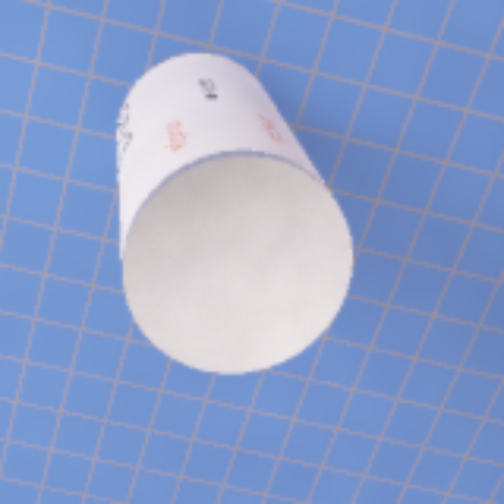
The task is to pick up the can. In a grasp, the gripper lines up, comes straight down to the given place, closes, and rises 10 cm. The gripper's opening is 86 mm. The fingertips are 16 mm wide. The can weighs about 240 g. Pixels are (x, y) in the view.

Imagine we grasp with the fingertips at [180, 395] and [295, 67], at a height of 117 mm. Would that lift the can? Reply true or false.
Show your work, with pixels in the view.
Way in: clear.
The fingers overlap it by 17 mm from their tips.
Width at the pads: 52 mm
Once gripped, the pads press on it head-on.
Weight: about 240 g
Center of mass: [211, 188], 1 mm horizontally from the middle of where it's gripped
The pads can hold that.
Answer: true
